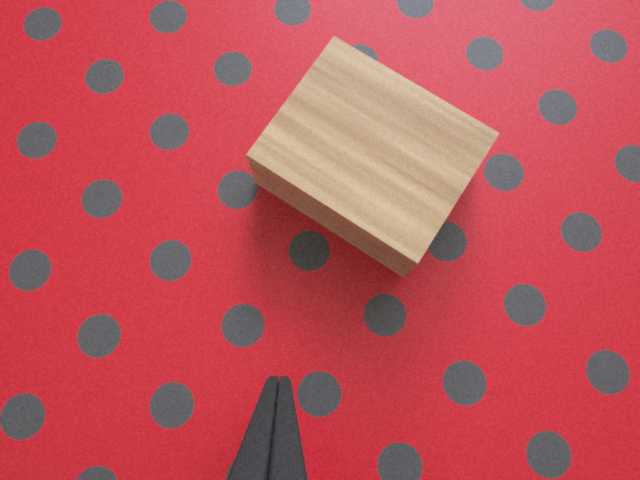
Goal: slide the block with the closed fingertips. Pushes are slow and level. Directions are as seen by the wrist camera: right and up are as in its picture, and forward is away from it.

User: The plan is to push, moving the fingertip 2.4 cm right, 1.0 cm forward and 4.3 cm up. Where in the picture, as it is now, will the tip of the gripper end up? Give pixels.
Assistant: [391, 173]

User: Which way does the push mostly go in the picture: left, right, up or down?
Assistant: up

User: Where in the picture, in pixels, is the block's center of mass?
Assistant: [369, 159]

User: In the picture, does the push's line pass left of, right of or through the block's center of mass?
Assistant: Right of it

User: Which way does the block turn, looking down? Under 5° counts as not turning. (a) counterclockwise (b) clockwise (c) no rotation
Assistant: a

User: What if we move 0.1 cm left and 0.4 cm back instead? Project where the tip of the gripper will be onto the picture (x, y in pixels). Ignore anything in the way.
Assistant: [274, 390]

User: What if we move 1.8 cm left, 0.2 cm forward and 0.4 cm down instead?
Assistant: [190, 401]

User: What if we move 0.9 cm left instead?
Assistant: [233, 384]

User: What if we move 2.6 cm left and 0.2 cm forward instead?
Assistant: [150, 381]

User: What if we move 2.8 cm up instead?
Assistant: [279, 245]
